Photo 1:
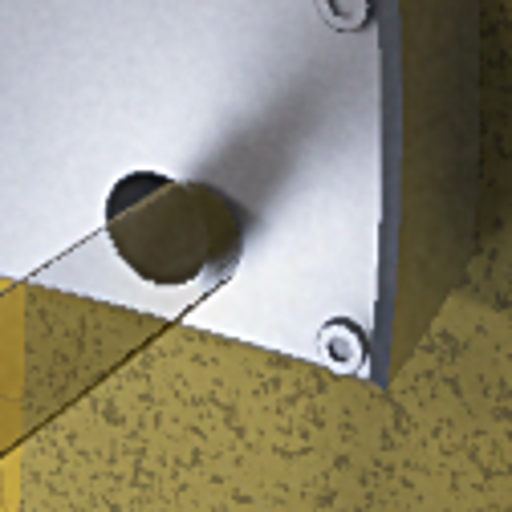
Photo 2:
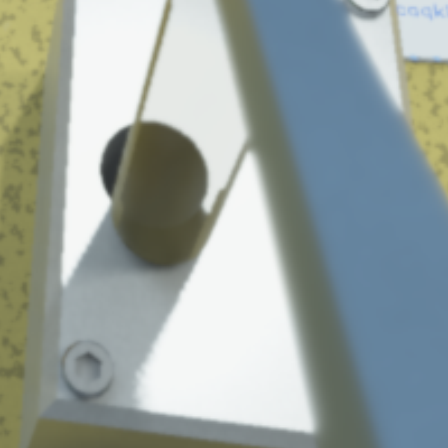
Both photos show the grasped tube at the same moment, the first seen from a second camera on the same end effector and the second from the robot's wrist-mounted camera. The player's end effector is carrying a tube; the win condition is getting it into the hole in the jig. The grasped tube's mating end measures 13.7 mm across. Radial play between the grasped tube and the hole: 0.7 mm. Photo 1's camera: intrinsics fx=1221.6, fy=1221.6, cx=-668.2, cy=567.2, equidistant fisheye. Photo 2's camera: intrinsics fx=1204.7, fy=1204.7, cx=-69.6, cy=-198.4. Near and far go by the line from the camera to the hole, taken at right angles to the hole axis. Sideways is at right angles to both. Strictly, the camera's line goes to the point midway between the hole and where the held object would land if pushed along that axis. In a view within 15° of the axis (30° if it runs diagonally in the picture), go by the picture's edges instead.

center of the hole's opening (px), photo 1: (155, 229)
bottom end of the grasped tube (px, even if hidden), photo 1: (196, 233)
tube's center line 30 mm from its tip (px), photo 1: (65, 328)
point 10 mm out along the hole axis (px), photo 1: (119, 257)
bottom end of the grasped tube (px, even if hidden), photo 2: (161, 216)
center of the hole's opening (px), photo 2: (153, 172)
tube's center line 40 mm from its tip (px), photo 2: (212, 69)
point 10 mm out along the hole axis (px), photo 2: (165, 144)
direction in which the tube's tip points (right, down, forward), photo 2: [0.00, 0.66, 0.75]
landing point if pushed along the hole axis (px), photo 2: (160, 218)
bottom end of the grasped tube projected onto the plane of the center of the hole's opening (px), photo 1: (198, 231)
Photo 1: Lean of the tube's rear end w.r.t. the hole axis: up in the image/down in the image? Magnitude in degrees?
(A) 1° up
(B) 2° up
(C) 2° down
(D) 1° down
B
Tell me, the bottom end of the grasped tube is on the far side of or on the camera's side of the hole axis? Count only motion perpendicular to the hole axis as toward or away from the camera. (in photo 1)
camera's side
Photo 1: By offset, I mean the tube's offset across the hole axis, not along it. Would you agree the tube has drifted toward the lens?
Yes
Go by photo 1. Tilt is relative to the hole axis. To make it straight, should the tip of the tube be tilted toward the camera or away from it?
The tip should be tilted 3° away from the camera.
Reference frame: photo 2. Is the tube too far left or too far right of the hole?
right
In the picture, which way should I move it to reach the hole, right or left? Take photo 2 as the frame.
left
